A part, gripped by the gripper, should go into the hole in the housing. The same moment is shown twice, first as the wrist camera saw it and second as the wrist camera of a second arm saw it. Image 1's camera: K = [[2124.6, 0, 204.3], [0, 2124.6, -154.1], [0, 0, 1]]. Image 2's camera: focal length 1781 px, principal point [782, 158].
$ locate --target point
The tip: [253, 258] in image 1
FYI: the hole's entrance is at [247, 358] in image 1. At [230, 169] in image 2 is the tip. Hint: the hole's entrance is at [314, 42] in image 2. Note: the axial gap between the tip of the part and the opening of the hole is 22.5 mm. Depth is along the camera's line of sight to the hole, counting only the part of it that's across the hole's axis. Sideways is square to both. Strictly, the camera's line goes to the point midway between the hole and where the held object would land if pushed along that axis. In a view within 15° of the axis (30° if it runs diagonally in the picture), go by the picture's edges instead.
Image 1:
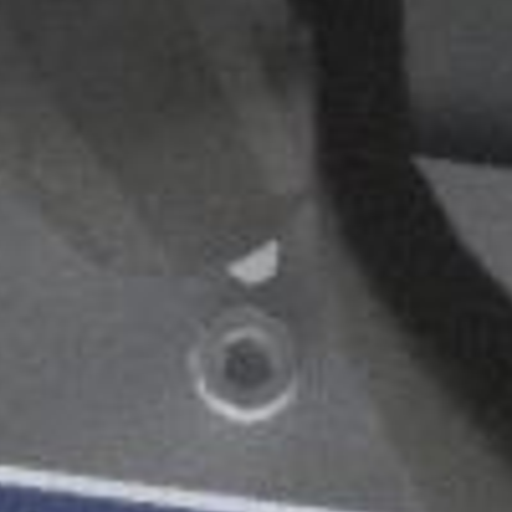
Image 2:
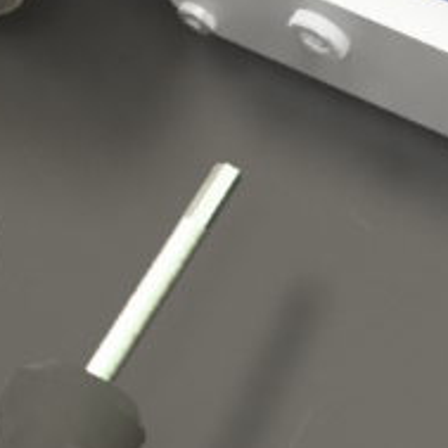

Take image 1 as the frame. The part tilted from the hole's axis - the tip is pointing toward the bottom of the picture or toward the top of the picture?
up
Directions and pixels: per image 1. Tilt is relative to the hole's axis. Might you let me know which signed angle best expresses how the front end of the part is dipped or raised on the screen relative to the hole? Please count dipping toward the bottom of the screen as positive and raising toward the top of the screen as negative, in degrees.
-5°
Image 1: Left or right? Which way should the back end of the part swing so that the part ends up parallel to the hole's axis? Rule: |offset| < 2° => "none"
right
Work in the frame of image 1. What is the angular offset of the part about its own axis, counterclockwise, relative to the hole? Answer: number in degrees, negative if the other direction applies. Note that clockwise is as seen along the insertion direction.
0
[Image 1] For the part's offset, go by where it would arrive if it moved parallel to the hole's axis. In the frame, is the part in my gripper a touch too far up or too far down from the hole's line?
up
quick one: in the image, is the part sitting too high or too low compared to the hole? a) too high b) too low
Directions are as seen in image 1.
a
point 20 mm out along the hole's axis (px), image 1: [247, 289]
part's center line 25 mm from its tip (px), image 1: [206, 174]
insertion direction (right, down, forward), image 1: [0.02, 0.47, 0.88]
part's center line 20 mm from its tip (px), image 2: [157, 285]
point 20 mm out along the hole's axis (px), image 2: [237, 150]
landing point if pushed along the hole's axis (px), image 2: [316, 47]
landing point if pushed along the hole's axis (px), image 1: [252, 339]
